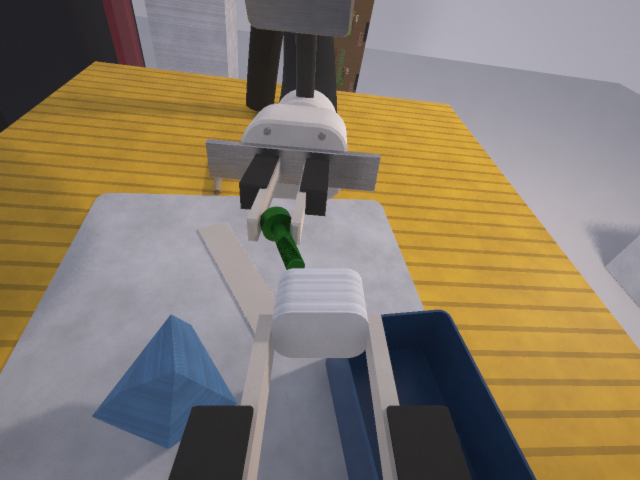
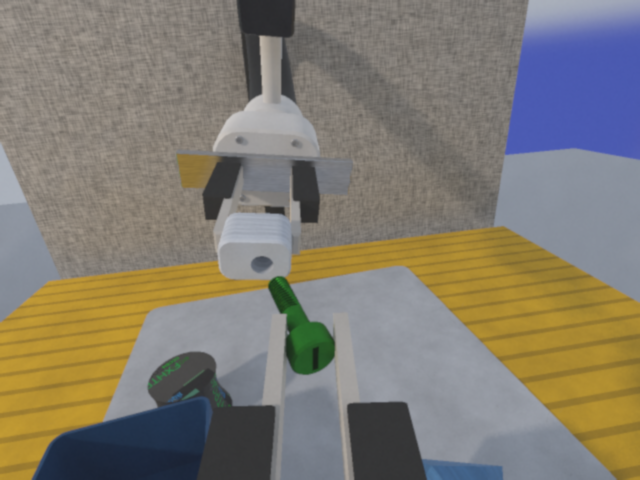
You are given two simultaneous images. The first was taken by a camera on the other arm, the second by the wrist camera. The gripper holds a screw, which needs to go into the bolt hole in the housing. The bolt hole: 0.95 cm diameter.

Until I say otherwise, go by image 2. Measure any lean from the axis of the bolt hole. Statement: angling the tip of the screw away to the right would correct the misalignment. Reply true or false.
true

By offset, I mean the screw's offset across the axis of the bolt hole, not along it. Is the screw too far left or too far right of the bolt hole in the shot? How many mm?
Right, 6.5 mm

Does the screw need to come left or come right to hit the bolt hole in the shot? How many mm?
Left, 6.5 mm

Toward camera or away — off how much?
1.9 mm toward the camera.

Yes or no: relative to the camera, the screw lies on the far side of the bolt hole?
No

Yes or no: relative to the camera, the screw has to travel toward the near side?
No

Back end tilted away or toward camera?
toward
